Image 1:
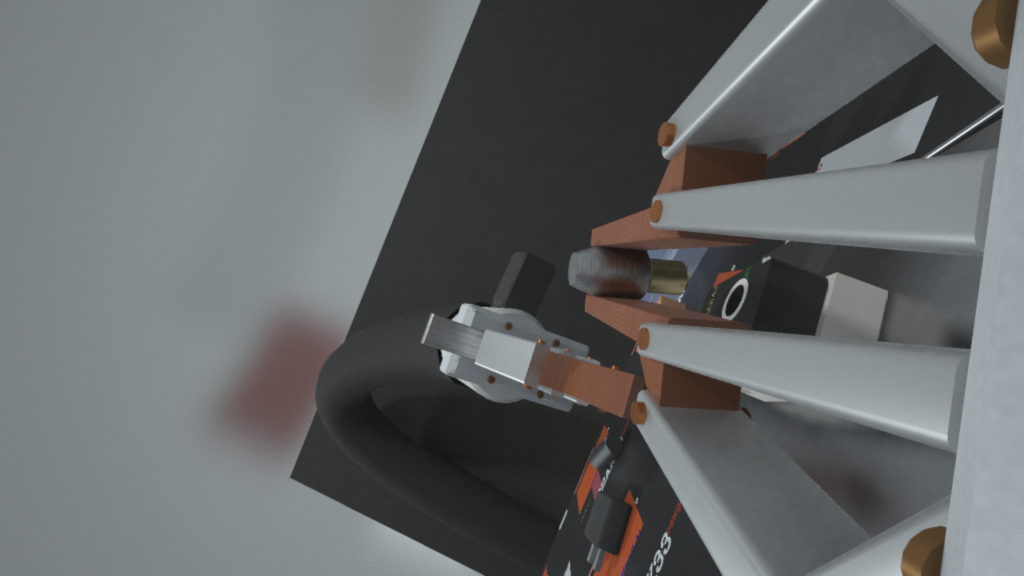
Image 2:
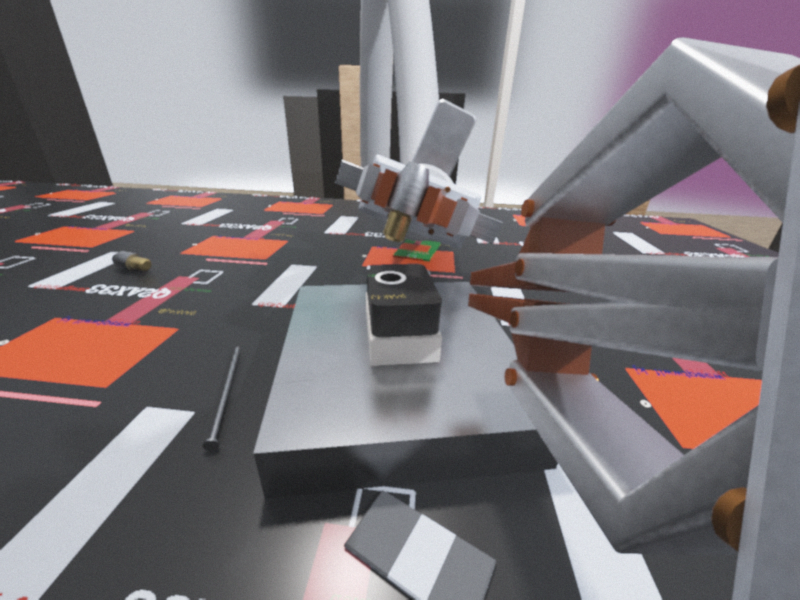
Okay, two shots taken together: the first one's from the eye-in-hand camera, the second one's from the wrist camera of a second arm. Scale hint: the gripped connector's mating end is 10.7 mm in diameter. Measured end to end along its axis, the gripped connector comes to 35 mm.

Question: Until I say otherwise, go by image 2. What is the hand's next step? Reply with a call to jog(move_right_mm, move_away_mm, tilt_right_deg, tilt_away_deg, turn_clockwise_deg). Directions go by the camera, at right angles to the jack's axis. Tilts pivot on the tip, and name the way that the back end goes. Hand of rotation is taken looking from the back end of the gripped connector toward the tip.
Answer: jog(-0.4, -4.3, -19, -11, 0)
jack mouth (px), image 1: (734, 300)
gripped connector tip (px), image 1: (683, 278)
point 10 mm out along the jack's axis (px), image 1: (703, 288)
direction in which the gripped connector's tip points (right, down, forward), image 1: [0.99, 0.08, 0.09]
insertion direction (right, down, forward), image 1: [0.92, 0.37, -0.13]
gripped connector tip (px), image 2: (392, 239)
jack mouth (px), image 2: (390, 277)
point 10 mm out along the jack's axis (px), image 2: (391, 258)
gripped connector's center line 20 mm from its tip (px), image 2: (406, 199)
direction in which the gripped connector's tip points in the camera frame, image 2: [-0.35, 0.90, 0.26]
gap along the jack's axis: 18 mm
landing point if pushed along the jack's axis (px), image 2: (391, 274)
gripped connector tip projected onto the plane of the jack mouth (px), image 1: (740, 300)
